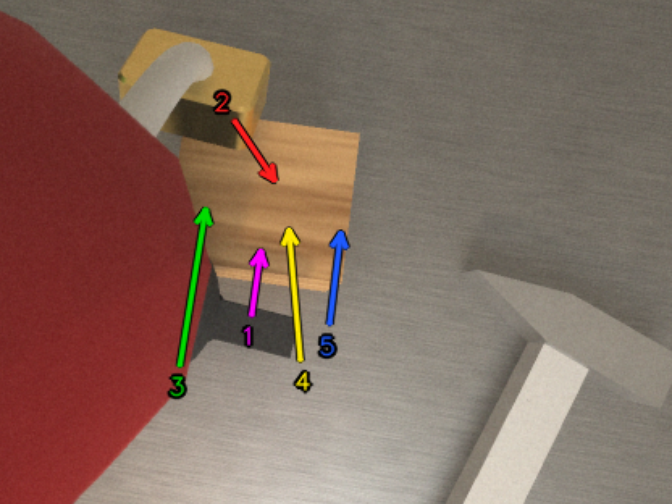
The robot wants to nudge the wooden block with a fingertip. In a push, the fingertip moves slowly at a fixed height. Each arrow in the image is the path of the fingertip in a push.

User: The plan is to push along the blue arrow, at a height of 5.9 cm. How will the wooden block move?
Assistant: It slides, and turns counterclockwise by about 25° (seen from above).
